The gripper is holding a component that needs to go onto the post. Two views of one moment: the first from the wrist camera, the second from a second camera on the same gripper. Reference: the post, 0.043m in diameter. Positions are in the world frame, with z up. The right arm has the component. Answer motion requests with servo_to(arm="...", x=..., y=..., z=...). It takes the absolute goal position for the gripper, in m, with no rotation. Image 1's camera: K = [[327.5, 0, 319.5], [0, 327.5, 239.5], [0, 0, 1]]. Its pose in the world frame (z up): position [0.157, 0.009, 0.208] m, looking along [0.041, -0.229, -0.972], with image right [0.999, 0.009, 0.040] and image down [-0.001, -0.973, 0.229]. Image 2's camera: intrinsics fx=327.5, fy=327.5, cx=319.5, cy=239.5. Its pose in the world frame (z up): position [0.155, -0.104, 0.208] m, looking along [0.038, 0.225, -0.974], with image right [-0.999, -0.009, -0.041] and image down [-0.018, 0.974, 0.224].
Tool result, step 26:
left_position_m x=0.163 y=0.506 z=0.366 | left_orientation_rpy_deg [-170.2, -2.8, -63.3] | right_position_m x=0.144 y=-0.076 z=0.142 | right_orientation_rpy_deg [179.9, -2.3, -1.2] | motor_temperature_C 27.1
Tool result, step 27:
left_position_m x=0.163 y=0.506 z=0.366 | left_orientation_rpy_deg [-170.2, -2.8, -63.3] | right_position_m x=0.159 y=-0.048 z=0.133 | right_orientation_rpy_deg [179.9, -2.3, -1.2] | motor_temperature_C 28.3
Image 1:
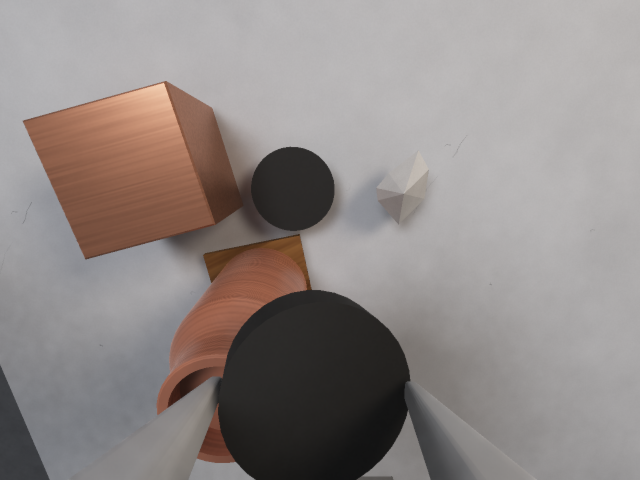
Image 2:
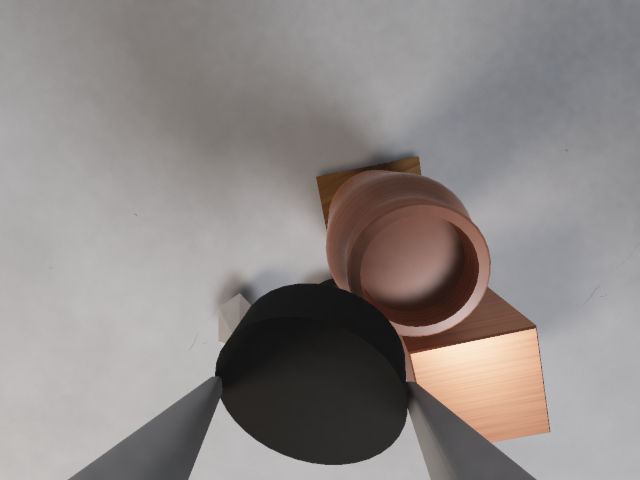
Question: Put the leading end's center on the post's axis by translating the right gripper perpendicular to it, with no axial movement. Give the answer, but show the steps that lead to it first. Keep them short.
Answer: Now at x=0.159 y=-0.048 z=0.133
Move by x=-0.030 y=-0.022 z=0.000
x: 0.159 - 0.030 = 0.129
y: -0.048 - 0.022 = -0.070
z: 0.133 + 0.000 = 0.133
Final answer: servo_to(arm="right", x=0.129, y=-0.070, z=0.133)
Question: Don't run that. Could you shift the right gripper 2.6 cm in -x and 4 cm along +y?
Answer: servo_to(arm="right", x=0.133, y=-0.008, z=0.133)
